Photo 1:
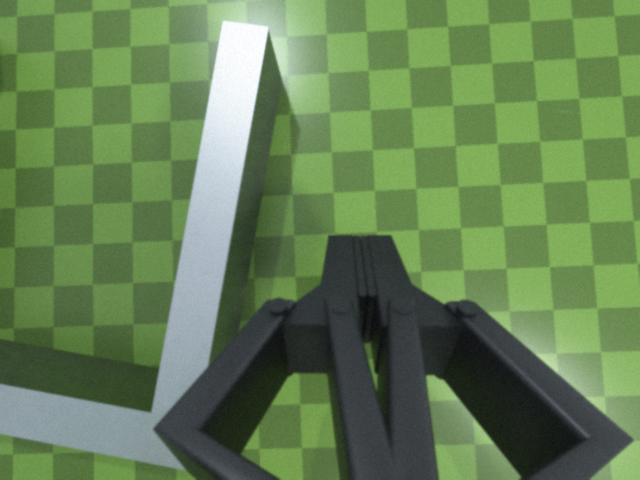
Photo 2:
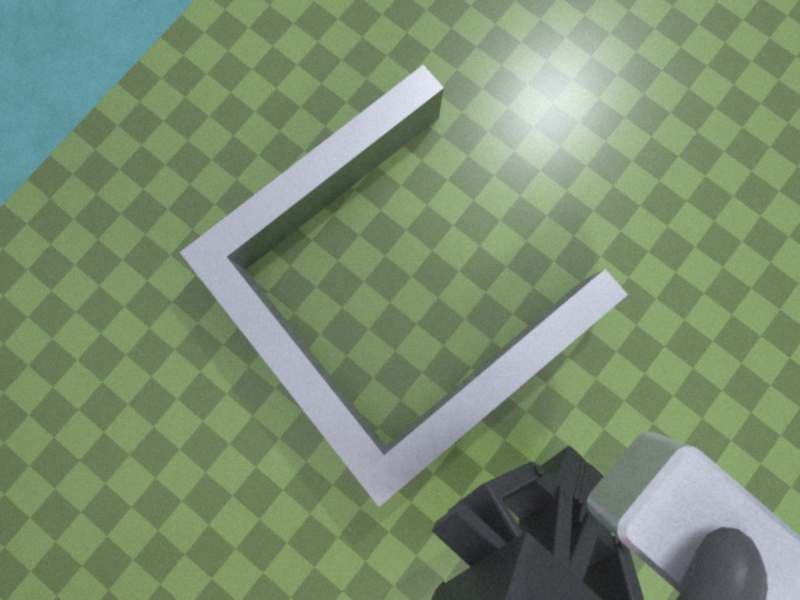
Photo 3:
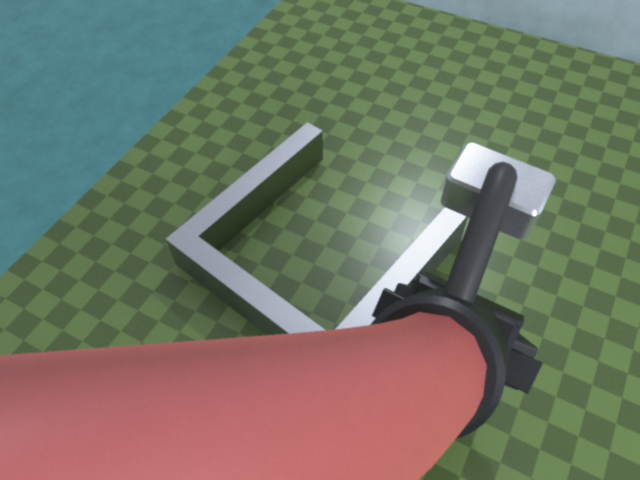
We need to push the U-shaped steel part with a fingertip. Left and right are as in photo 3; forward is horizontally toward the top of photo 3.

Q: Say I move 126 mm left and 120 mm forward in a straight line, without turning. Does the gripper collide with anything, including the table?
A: Yes
